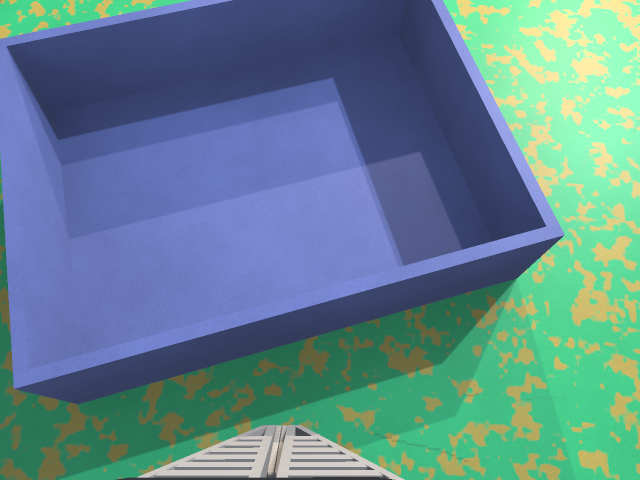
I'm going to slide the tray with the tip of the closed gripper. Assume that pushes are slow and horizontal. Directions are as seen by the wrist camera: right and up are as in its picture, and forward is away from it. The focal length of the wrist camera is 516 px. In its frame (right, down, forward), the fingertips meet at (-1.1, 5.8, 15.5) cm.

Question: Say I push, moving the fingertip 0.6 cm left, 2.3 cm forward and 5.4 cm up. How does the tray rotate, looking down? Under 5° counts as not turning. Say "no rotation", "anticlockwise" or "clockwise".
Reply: no rotation

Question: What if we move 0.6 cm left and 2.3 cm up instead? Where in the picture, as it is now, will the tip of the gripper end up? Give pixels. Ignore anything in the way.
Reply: (260, 358)

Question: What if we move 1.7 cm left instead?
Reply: (223, 433)

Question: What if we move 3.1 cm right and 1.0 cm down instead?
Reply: (386, 466)

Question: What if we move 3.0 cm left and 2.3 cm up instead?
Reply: (183, 358)

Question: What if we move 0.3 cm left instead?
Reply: (271, 433)
